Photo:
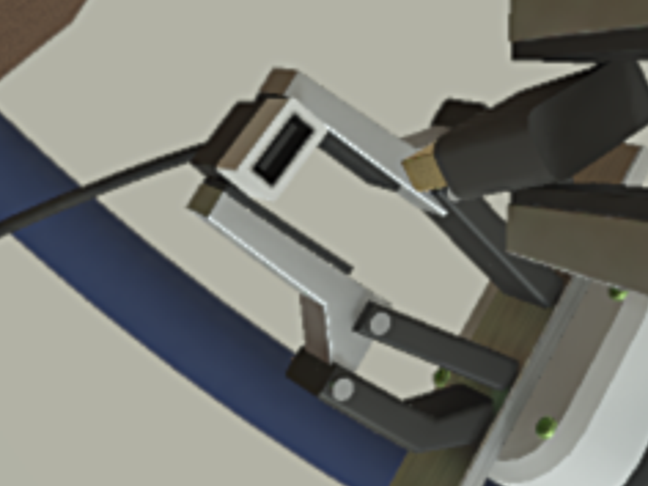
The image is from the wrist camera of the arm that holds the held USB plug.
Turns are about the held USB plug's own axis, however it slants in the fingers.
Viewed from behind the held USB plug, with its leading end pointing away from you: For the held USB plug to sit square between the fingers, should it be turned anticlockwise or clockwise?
clockwise
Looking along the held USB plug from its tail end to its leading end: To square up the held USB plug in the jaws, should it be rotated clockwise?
yes
